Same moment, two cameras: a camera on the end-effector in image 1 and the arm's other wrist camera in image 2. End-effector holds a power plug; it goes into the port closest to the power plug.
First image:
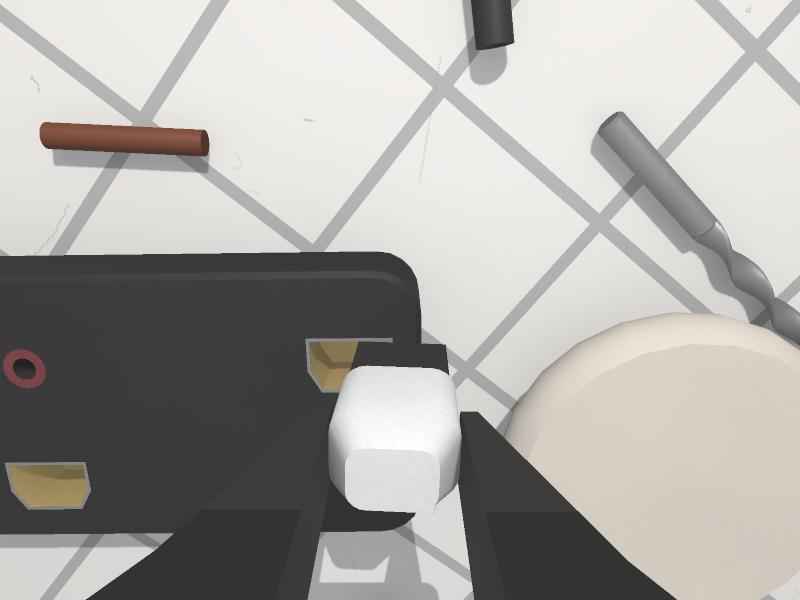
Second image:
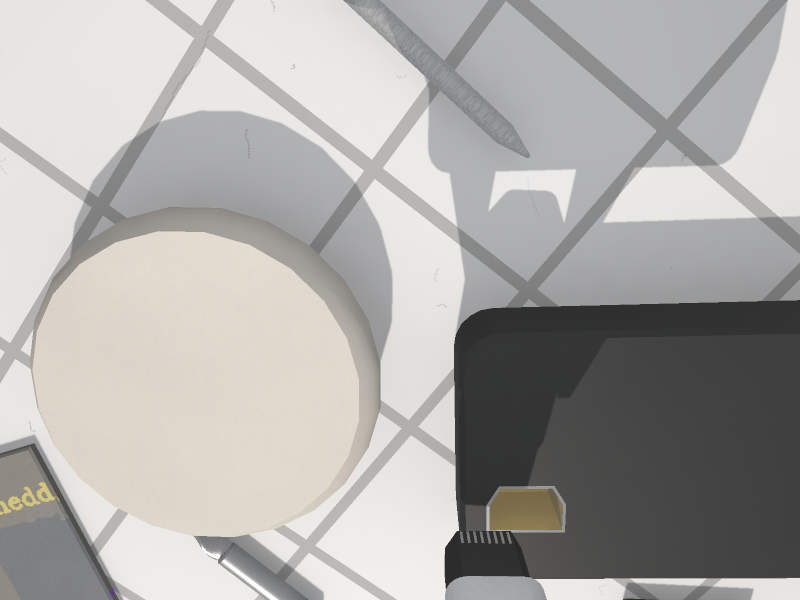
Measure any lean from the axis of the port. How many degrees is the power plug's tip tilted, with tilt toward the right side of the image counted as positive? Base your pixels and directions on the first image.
2°
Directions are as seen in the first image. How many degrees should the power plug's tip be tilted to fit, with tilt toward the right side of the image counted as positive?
-2°
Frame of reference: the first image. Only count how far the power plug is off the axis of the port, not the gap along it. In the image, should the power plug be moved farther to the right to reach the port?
No
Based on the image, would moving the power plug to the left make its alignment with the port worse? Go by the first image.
No
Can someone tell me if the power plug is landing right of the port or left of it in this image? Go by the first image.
It's landing right of it.
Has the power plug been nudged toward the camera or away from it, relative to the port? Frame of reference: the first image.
Toward it
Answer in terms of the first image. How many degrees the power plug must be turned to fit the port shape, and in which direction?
2° counterclockwise
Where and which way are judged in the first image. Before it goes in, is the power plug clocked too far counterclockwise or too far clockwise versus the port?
clockwise
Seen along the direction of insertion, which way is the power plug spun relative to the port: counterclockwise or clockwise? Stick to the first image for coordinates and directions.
It's spun clockwise.
